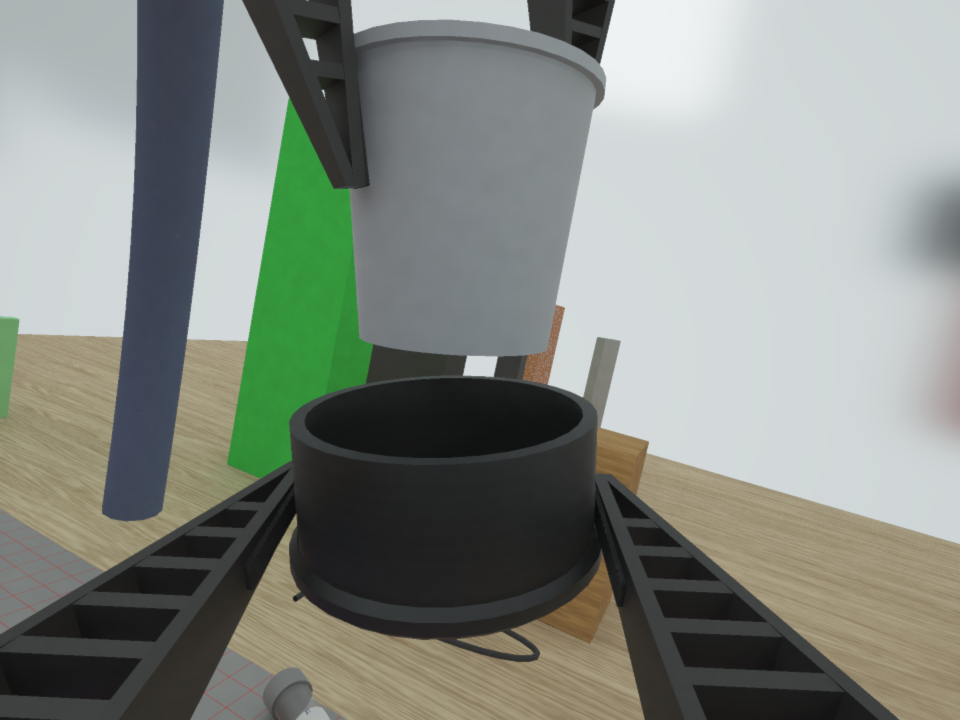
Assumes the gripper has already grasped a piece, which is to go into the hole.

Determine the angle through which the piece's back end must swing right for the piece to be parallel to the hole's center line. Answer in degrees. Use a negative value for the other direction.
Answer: -5
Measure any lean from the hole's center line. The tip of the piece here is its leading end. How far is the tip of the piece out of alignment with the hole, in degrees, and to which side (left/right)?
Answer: 5 degrees, left
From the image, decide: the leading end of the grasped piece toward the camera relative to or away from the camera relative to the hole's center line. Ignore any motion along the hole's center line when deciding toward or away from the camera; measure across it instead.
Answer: away
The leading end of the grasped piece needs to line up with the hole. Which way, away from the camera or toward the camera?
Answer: toward
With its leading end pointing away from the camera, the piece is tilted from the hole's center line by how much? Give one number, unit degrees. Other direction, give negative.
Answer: -2
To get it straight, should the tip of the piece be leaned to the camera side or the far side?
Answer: Lean it 2° to the far side.
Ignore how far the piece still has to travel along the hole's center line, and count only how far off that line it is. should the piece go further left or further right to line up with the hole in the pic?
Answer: further left
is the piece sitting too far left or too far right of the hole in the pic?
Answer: too far right
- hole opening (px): x=445, y=408
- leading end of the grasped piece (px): x=454, y=340
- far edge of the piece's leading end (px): x=453, y=330
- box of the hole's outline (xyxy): [305, 378, 582, 457]
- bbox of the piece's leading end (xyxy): [360, 329, 547, 356]
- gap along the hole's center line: 9.0 mm
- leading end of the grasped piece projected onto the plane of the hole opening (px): x=455, y=387
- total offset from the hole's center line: 13.9 mm
